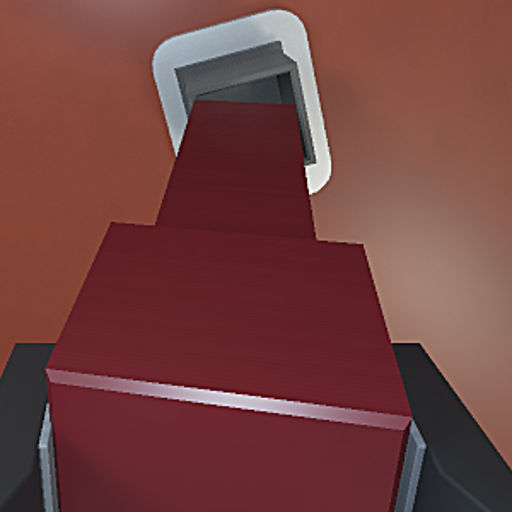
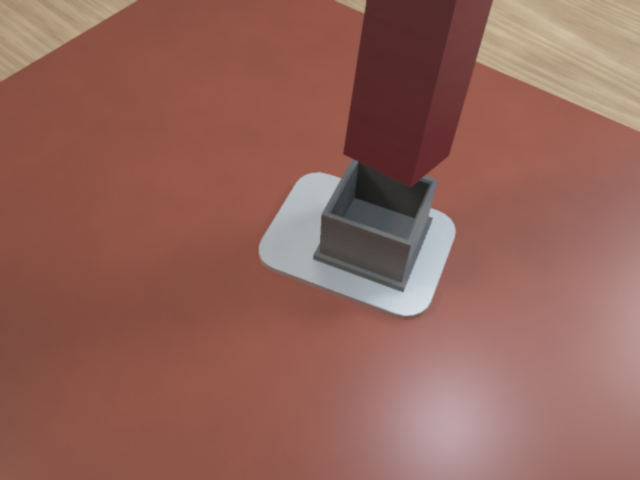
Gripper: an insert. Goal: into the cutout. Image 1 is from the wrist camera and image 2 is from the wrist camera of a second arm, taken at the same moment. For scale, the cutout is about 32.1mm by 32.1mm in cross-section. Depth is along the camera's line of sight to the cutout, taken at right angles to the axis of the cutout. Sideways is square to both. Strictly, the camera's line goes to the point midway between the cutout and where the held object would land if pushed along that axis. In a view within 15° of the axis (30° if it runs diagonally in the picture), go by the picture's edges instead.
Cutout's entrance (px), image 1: (254, 128)
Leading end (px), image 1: (241, 147)
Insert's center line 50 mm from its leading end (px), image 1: (235, 234)
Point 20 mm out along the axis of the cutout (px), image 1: (267, 148)
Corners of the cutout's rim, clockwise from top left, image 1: (198, 97), (290, 72), (308, 158), (219, 181)
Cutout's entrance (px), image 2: (381, 196)
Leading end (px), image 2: (396, 155)
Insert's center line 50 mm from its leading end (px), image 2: (424, 30)
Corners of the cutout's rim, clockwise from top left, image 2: (358, 159), (430, 182), (406, 238), (330, 211)
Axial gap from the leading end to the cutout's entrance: 17.7 mm
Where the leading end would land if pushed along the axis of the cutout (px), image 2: (391, 185)
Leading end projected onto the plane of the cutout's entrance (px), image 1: (231, 129)

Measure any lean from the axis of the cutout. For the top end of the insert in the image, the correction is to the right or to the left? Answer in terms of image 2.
left

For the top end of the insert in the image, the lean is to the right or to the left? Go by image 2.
right

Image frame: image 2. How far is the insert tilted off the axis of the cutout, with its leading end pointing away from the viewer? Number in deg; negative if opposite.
-13

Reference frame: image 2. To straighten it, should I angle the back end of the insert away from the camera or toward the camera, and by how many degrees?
Toward the camera, 13 degrees

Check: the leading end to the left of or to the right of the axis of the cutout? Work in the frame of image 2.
Right

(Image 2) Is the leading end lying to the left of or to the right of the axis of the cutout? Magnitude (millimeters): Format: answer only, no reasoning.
Right, 3.2 mm

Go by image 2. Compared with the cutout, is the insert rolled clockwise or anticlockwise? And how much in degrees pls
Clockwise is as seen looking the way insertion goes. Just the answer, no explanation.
Clockwise, 15 degrees

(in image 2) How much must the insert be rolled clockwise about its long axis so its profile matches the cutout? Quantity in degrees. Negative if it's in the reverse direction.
-15

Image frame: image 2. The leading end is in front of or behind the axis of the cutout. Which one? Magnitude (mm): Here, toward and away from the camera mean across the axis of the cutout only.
Behind, 7.1 mm

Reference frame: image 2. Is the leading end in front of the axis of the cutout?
No
